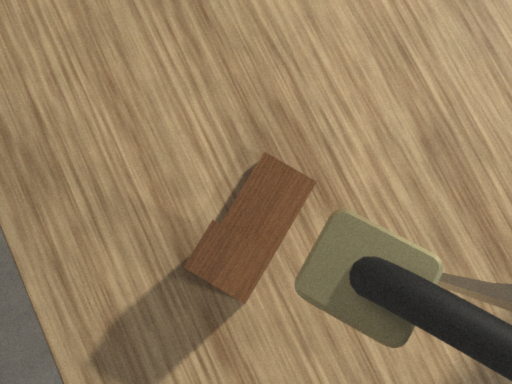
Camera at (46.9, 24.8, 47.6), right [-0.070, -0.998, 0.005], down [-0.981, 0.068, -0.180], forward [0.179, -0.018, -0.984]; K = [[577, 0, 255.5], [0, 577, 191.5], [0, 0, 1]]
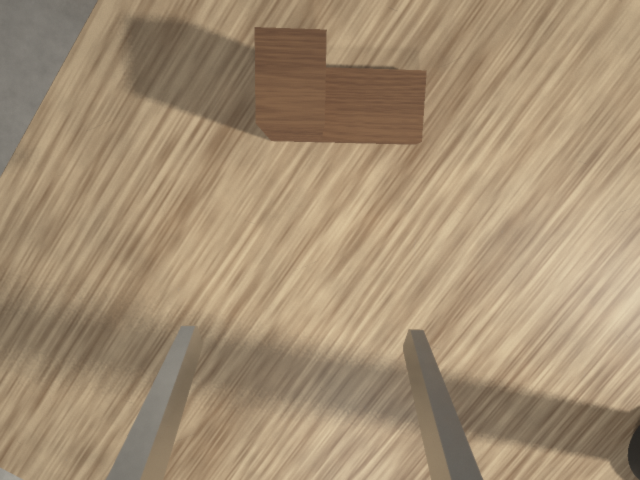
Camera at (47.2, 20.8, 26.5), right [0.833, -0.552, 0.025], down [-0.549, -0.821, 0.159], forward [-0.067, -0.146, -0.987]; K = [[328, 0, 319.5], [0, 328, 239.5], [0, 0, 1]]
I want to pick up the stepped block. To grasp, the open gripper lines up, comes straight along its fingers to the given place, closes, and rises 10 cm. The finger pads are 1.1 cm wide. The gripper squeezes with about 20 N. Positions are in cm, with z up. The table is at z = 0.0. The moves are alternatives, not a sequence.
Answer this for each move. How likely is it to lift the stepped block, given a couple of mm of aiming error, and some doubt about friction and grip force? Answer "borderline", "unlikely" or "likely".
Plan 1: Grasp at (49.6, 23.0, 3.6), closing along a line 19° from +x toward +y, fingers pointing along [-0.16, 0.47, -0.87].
unlikely
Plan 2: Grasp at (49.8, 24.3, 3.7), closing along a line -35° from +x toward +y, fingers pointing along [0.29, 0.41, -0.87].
borderline
